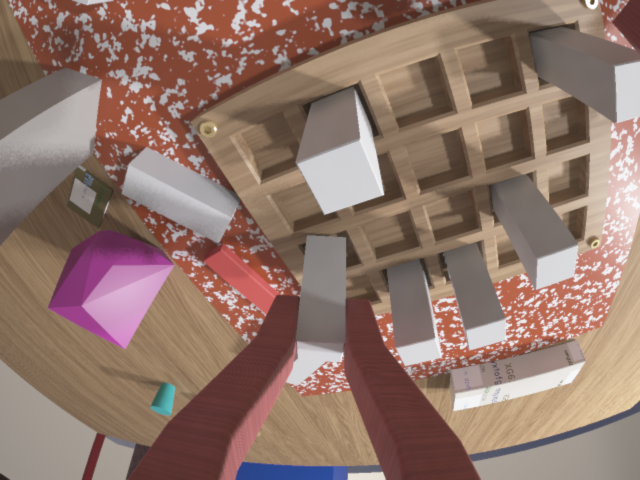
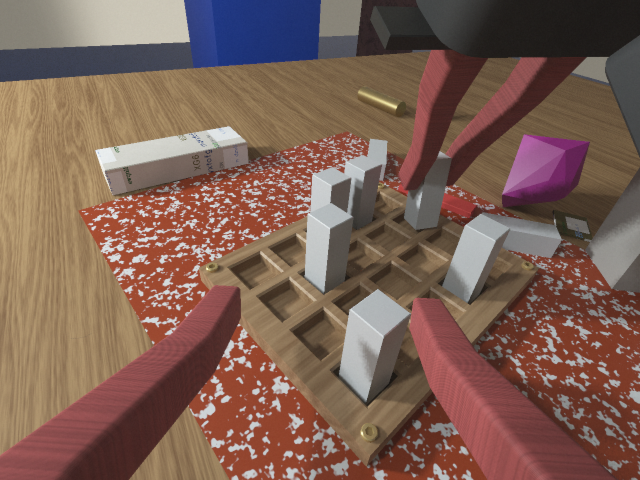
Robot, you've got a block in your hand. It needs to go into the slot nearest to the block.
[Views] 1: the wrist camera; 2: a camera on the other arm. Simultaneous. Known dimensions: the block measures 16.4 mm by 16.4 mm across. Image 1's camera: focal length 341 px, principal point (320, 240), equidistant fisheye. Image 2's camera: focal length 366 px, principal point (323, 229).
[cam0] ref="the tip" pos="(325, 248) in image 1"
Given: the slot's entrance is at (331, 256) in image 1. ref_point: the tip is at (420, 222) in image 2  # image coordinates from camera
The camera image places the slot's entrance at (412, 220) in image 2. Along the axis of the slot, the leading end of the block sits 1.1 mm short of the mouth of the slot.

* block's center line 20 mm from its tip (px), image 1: (323, 285)
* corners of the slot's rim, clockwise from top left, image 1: (300, 246), (344, 232), (361, 265), (320, 276)
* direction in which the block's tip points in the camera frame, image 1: [0.05, -0.72, 0.69]
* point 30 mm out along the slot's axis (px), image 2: (422, 183)
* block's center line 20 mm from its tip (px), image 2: (424, 196)
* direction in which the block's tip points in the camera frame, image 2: [-0.02, 0.85, 0.53]
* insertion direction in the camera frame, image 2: [-0.06, 0.79, 0.61]
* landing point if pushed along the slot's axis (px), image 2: (419, 223)
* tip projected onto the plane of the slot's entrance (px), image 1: (325, 247)

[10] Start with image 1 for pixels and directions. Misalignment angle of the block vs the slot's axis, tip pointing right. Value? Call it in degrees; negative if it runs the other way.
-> -1

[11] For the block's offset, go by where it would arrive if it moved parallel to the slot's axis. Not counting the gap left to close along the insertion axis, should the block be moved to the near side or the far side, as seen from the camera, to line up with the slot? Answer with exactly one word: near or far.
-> far

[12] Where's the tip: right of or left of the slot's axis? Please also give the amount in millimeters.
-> 3 mm left

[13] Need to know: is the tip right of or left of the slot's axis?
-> left

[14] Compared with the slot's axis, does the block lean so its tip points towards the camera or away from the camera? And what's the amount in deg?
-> 6° towards

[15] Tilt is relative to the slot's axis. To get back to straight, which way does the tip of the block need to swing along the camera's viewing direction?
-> Away from the camera

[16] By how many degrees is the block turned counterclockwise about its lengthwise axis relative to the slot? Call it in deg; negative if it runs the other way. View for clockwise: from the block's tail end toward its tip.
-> -26

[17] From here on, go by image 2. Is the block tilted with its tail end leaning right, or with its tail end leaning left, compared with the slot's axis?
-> left

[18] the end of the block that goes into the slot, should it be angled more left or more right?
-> left
